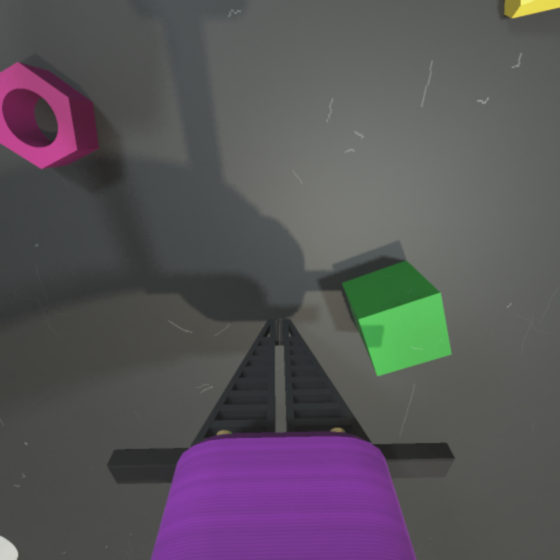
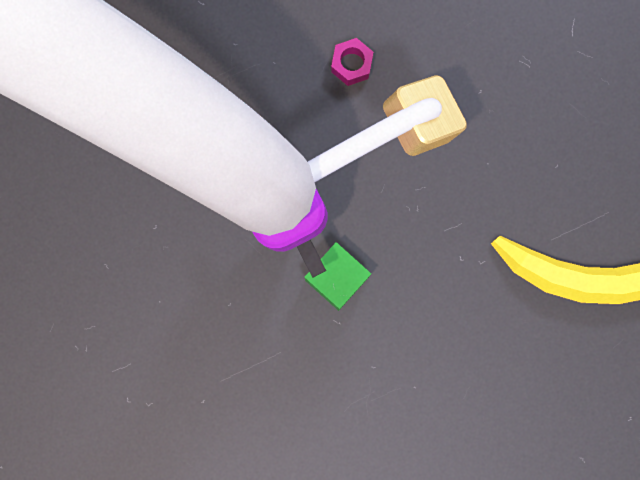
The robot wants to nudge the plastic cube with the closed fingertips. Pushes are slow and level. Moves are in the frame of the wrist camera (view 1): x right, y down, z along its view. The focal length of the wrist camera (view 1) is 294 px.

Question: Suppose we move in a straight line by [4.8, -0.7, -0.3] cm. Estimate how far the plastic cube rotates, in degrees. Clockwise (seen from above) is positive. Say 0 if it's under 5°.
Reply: 0
